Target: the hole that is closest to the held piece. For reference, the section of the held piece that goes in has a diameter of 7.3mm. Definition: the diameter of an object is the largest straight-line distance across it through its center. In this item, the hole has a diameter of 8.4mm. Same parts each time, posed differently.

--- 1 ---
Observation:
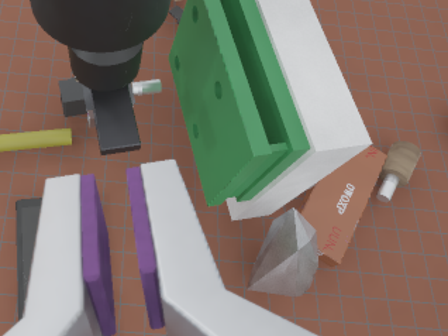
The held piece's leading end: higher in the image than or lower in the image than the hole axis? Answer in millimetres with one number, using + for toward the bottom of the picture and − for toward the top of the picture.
11

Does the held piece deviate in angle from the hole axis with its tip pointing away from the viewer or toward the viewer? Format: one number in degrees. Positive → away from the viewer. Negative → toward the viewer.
-2.1
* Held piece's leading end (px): [160, 85]

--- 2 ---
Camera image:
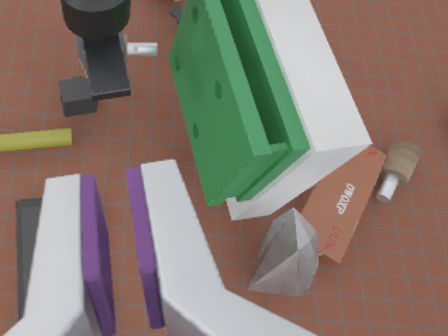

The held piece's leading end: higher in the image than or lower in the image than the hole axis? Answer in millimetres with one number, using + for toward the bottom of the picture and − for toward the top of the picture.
-8

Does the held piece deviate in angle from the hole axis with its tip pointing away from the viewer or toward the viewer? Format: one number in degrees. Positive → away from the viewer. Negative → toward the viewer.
-8.9
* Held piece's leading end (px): [156, 49]
